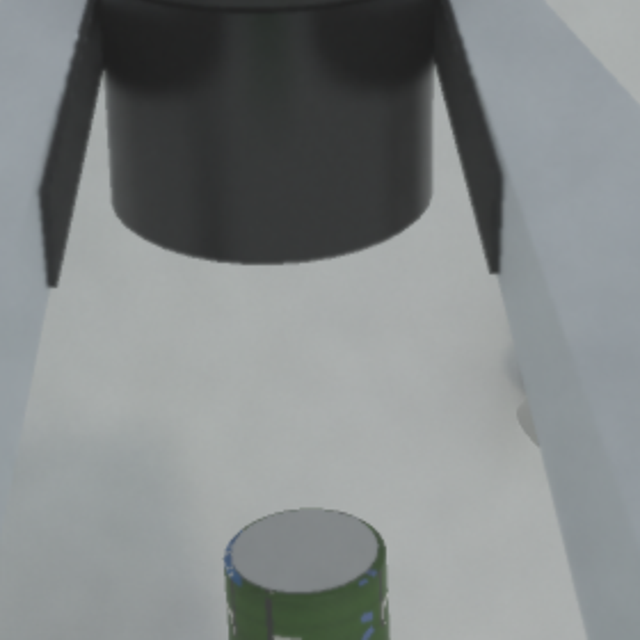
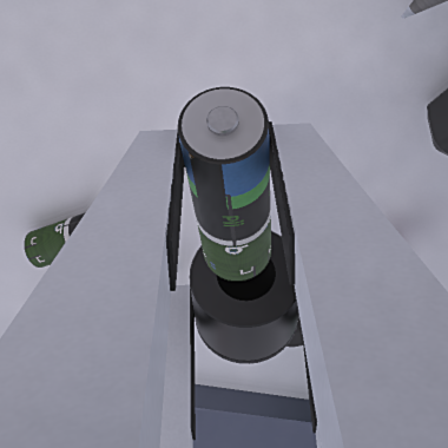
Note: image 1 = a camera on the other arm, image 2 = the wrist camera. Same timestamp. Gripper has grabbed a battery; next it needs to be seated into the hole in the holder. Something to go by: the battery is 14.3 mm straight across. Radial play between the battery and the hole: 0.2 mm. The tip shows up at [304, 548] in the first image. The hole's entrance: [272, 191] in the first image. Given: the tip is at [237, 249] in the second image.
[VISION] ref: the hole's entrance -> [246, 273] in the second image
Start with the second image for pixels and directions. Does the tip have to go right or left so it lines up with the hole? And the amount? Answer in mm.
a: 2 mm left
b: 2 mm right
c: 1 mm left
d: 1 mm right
b
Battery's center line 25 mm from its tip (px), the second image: [231, 195]
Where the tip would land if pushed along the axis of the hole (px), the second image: [239, 309]
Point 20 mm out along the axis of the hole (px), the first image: [277, 391]

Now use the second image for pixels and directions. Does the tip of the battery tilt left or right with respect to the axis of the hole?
Right

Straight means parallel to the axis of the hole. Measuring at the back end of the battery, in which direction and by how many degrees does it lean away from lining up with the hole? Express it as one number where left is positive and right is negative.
+1.8°
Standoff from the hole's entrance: 30 mm
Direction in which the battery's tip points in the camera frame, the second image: [0.04, 0.52, 0.85]
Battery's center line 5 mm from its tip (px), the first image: [307, 600]
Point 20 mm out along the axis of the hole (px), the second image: [245, 232]

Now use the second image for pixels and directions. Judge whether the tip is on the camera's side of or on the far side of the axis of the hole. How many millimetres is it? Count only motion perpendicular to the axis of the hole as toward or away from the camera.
10 mm to the camera's side

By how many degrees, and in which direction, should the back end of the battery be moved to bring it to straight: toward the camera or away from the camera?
5.9°, away from the camera

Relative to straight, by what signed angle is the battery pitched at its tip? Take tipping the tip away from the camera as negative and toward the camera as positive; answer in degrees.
-5.9°
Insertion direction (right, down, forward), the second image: [0.01, 0.61, 0.79]
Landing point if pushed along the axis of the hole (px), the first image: [298, 240]
